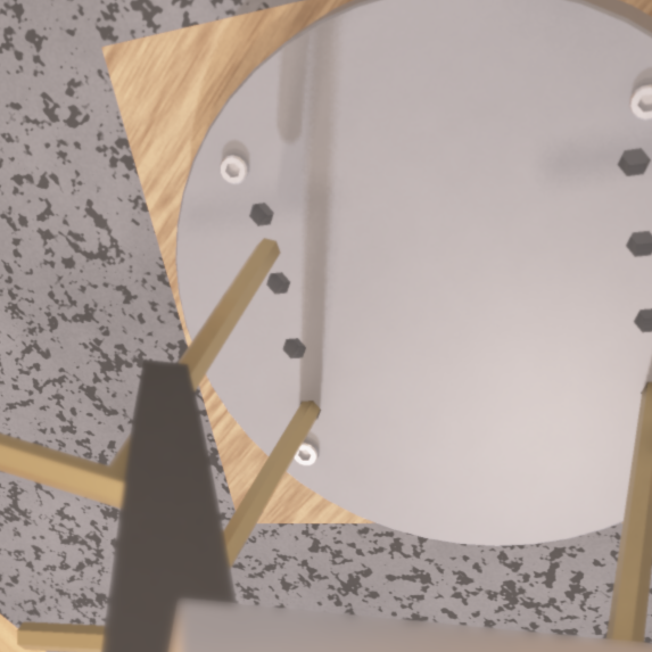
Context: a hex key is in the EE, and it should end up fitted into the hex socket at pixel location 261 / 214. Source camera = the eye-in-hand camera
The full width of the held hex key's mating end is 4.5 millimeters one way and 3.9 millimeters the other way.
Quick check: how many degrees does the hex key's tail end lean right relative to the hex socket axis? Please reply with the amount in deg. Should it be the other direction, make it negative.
4
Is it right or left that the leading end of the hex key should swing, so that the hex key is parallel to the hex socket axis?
right
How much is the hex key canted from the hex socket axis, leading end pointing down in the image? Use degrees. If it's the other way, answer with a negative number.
1
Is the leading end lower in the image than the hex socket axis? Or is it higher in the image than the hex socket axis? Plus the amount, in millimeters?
2 mm lower
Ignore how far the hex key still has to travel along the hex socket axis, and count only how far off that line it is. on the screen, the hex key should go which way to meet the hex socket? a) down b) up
b
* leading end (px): [268, 249]
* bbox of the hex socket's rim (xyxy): [249, 202, 273, 226]
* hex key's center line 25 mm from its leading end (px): [229, 309]
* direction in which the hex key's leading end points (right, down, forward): [0.32, -0.51, 0.80]
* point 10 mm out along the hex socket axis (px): [243, 235]
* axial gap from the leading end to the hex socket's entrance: 10 mm
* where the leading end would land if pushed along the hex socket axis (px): [286, 227]
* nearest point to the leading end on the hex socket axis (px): [242, 235]
